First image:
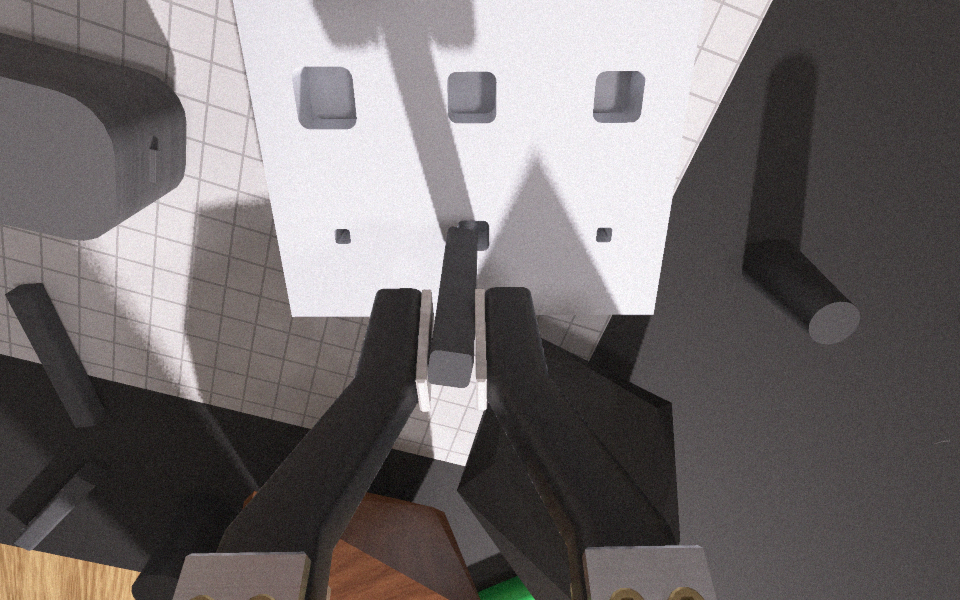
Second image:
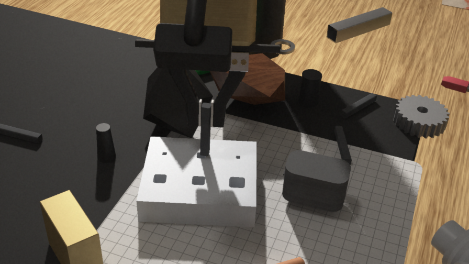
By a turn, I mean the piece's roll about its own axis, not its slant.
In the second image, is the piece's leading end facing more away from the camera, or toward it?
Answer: Away
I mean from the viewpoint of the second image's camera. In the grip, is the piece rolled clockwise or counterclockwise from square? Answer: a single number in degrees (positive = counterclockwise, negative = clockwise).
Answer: -10
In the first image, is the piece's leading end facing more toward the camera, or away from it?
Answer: Away
